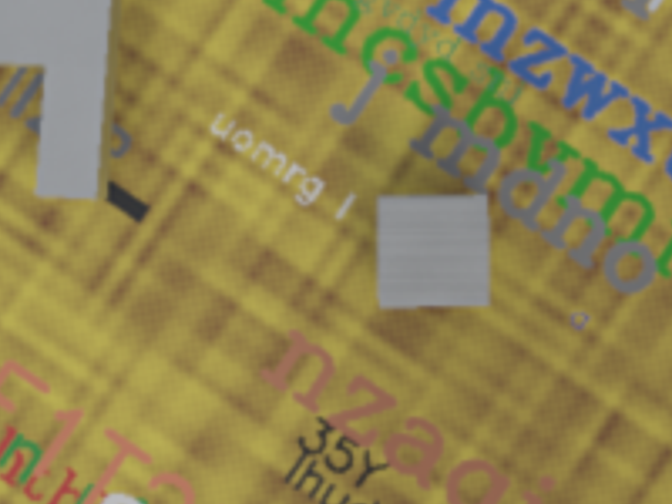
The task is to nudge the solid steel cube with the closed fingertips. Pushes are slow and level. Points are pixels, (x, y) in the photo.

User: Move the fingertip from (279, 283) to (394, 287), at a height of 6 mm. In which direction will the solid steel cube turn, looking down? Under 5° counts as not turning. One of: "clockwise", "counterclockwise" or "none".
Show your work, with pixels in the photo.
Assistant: In the photo, it goes mostly right.
The center of mass is at (432, 248).
The push's line passes below the center of mass.
Pushing right, below the center of mass, turns it counterclockwise.
Answer: counterclockwise
